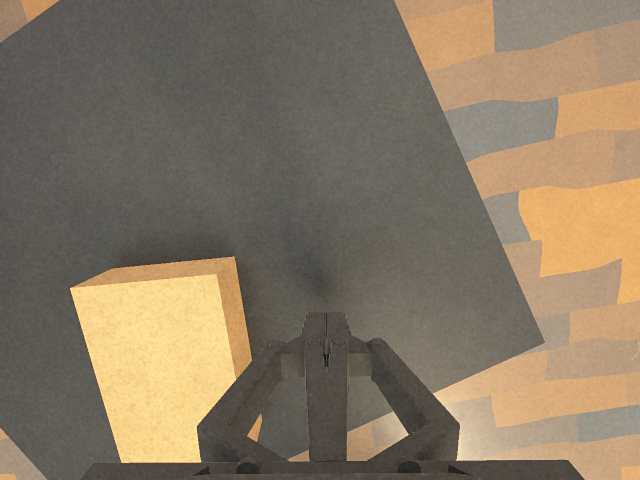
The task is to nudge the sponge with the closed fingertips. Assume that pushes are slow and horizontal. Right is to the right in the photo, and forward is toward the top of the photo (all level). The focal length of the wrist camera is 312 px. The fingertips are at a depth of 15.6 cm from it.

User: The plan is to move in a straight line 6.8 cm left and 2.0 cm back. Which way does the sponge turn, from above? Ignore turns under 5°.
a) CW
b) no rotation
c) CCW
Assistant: b

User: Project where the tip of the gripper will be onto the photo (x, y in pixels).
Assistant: (194, 356)

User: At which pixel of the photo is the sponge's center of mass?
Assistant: (180, 363)

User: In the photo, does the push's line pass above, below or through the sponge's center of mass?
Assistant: Through it
